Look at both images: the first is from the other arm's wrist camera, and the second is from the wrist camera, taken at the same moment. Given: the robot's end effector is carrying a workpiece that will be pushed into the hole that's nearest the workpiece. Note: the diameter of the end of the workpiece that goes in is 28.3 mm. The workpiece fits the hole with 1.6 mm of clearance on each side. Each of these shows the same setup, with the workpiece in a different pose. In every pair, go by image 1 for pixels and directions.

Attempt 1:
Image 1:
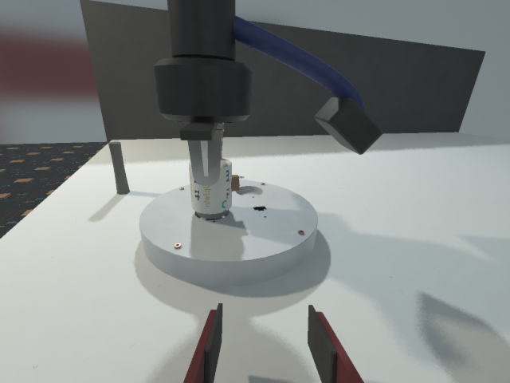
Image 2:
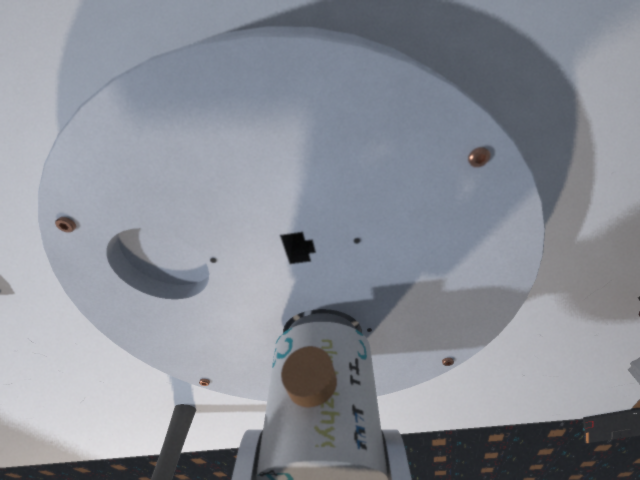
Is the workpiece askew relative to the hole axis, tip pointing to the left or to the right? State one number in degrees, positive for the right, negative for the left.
0
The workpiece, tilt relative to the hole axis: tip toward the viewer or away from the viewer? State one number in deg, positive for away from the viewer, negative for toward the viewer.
0
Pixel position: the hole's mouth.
(212, 212)
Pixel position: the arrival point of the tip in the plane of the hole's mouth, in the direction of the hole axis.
(212, 212)

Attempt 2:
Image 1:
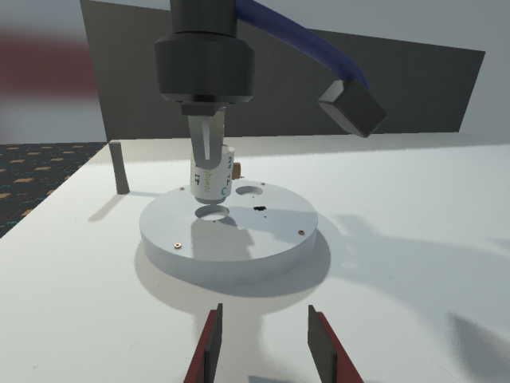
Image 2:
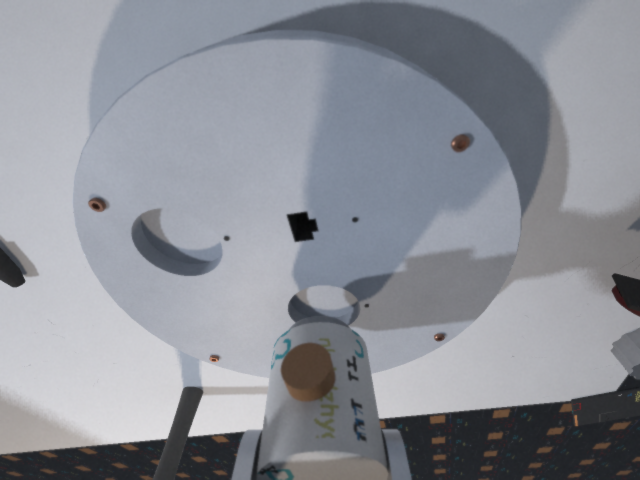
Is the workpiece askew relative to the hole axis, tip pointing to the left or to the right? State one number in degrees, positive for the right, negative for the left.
-5
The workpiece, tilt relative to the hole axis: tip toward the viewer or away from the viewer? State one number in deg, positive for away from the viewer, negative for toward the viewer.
2
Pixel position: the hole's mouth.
(212, 212)
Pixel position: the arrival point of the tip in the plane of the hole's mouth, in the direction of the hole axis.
(210, 211)

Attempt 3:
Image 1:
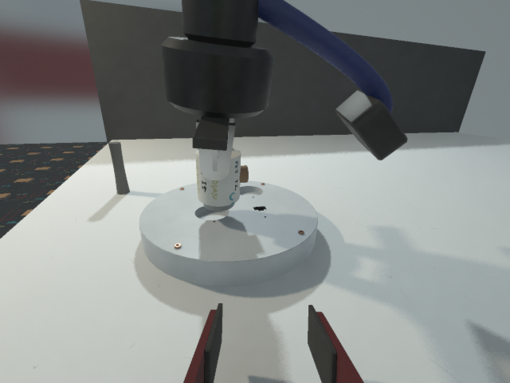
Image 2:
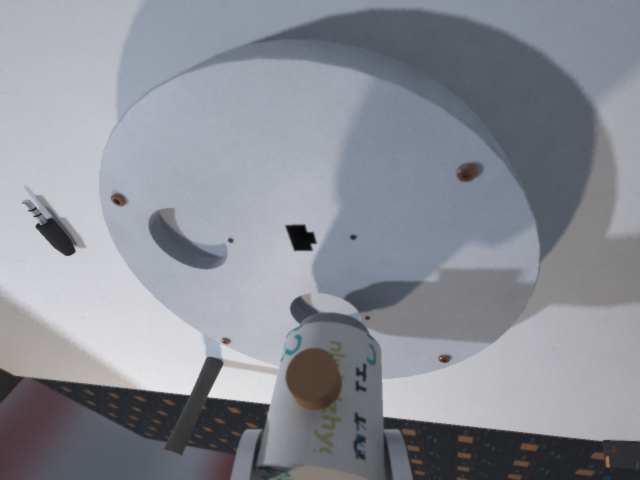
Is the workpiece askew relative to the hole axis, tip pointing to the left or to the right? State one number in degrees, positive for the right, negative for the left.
-1
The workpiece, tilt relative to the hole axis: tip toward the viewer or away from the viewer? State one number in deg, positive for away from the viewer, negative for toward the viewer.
4
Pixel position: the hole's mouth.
(212, 212)
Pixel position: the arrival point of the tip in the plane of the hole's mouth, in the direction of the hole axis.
(219, 214)
